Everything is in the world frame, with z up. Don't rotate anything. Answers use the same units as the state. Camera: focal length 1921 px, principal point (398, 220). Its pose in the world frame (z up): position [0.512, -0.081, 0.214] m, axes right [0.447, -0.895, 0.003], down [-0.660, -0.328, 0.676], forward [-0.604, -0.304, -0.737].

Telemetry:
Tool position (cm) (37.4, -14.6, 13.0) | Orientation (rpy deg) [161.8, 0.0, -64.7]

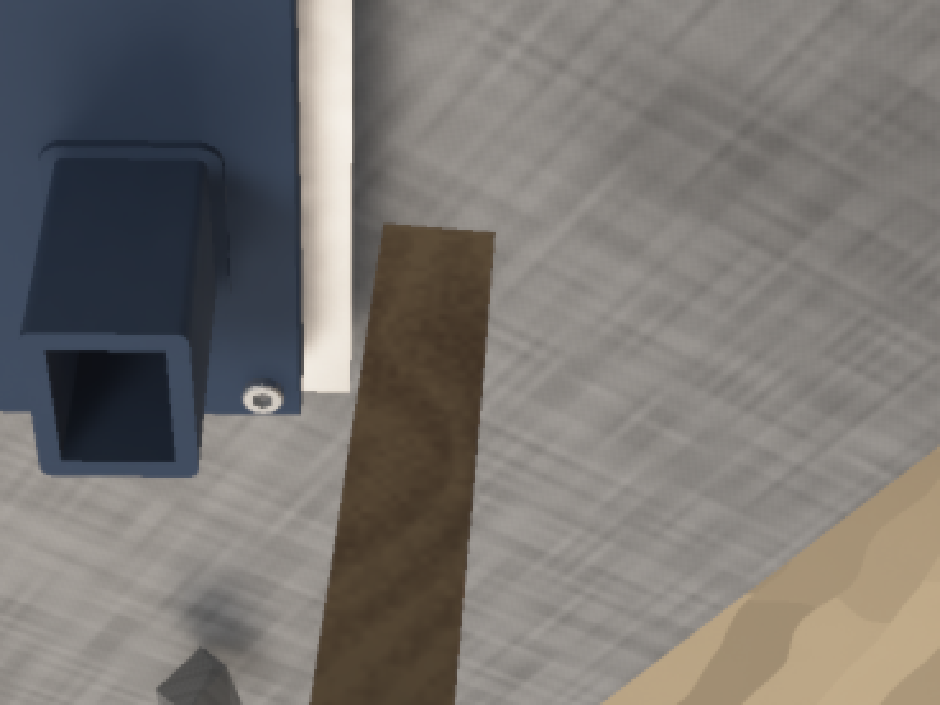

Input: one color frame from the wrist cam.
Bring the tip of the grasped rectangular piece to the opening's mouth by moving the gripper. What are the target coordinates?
(33.7, -12.1, 12.8)
